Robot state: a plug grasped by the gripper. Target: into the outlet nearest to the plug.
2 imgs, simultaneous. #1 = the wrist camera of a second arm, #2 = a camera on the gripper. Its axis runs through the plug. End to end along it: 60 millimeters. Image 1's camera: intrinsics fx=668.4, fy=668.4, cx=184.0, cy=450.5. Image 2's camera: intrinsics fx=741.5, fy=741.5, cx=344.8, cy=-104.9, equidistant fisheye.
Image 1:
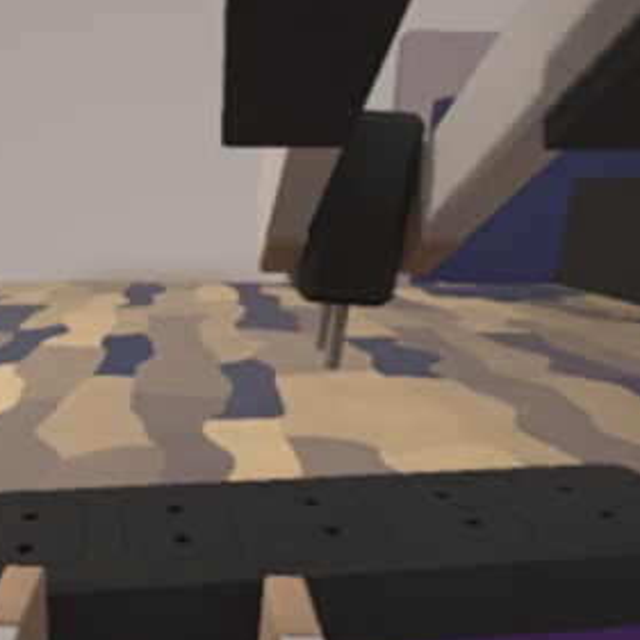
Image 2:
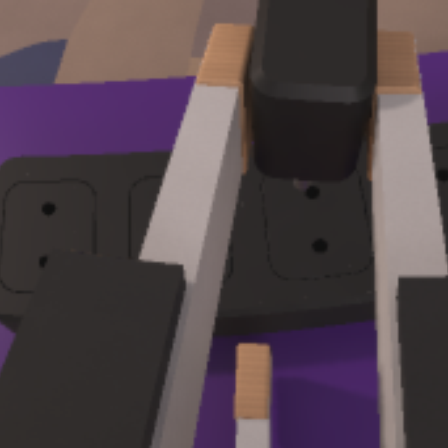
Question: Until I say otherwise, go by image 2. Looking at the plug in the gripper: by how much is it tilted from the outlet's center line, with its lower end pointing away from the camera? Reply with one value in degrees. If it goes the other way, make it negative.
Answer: 2.9

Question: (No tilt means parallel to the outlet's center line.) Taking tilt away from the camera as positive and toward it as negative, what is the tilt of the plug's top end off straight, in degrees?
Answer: -2.9°

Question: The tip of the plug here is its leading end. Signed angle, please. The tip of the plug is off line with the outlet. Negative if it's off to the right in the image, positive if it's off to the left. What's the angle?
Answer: 3.0°

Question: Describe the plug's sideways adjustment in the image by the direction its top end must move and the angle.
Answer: Left, 3.0°

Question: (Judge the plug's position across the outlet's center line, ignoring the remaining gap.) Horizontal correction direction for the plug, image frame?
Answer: right

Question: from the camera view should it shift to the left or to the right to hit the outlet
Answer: to the right

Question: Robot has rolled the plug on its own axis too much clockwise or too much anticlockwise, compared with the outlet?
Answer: clockwise

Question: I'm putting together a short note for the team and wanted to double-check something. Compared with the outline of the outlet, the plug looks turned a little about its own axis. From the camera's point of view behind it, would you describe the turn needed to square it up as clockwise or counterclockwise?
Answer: Counterclockwise
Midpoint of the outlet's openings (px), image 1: [321, 515]
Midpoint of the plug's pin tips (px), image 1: [325, 357]
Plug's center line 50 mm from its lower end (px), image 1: [356, 158]
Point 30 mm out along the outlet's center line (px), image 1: [330, 421]
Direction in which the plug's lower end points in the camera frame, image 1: [-0.06, 0.91, 0.41]
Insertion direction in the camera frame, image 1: [-0.01, 0.93, 0.37]
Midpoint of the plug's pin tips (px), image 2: [304, 149]
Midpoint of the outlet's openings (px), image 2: [316, 218]
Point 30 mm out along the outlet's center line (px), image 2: [316, 178]
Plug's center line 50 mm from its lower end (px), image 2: [314, 46]
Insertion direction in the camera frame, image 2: [-0.03, 0.74, 0.67]
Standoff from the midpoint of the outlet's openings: 48.7 mm
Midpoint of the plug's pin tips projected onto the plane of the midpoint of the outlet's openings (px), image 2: [306, 220]
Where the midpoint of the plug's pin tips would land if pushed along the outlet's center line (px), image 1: [311, 516]

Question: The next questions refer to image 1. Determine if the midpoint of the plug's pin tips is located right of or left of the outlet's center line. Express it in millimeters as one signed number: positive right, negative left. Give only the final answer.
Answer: -2.9

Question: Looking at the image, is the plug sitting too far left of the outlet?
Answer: Yes

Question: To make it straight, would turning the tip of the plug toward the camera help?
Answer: Yes

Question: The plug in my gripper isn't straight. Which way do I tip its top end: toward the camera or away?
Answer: Away from the camera.
